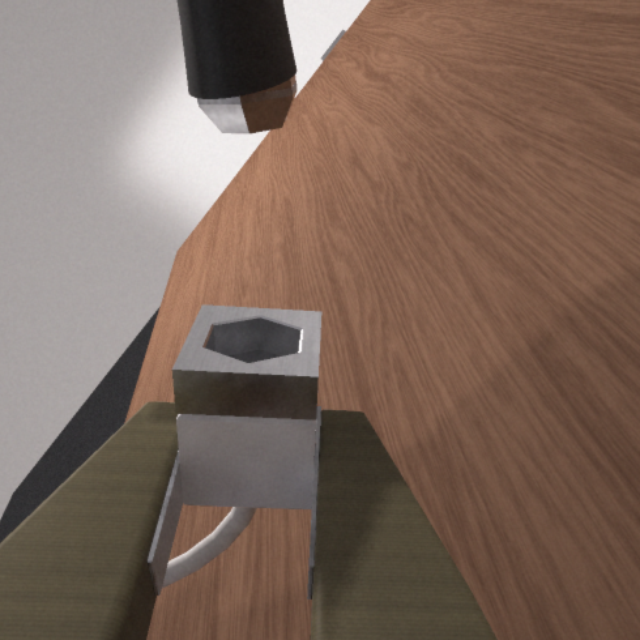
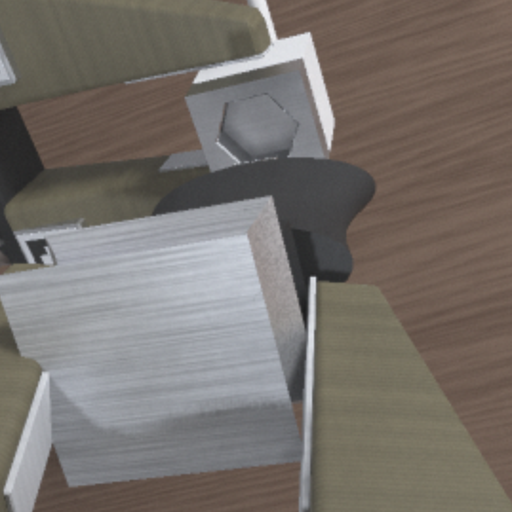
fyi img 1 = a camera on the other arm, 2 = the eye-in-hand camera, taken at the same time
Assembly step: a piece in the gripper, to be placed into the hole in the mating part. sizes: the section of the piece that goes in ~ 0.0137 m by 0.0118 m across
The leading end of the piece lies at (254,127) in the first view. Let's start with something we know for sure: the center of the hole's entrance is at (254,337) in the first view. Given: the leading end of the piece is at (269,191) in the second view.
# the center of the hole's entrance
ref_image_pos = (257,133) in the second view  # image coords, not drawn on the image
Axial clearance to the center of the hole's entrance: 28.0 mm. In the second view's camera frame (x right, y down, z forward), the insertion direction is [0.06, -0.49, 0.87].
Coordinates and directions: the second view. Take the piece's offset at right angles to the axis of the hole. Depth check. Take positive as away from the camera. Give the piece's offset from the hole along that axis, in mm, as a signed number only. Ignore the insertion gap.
-4

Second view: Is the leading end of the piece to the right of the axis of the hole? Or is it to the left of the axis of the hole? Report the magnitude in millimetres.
Right, 5 mm

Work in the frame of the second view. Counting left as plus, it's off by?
-5 mm

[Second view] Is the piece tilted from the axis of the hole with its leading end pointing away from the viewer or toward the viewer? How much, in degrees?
Away, 7°

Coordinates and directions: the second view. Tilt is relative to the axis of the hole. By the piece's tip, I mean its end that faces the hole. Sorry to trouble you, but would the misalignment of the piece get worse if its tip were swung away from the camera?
Yes

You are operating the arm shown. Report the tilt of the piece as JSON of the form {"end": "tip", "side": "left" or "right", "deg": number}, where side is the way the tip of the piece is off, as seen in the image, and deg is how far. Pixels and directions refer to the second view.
{"end": "tip", "side": "right", "deg": 7}

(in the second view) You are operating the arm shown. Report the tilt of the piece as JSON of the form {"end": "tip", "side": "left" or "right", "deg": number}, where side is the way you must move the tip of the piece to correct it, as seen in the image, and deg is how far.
{"end": "tip", "side": "left", "deg": 7}

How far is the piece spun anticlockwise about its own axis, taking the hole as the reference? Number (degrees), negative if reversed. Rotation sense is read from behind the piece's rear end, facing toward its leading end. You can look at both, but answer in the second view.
-1

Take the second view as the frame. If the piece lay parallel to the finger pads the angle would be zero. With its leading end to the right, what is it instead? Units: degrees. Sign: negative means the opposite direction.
9
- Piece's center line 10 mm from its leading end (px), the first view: (240,41)
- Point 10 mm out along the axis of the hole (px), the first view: (254,272)
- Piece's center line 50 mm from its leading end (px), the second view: (172,338)
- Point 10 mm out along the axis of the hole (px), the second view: (249,155)
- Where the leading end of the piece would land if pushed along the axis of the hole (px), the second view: (287,123)
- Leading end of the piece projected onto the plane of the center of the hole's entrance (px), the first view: (255,320)

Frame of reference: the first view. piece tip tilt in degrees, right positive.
9

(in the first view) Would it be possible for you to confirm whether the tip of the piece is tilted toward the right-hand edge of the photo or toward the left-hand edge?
It is tilted toward the right-hand edge.
